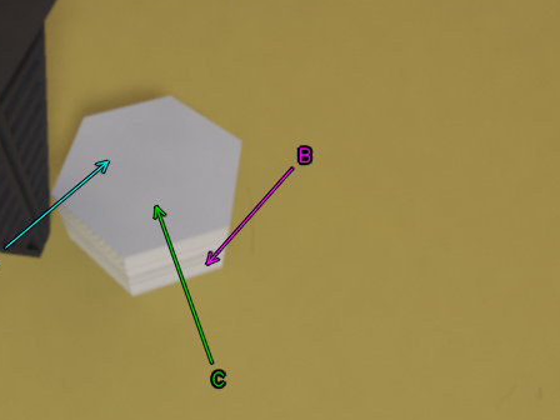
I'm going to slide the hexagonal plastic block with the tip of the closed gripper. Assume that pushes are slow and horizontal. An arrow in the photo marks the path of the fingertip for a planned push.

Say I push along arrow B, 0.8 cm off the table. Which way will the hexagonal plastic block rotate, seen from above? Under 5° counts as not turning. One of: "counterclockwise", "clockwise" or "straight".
clockwise
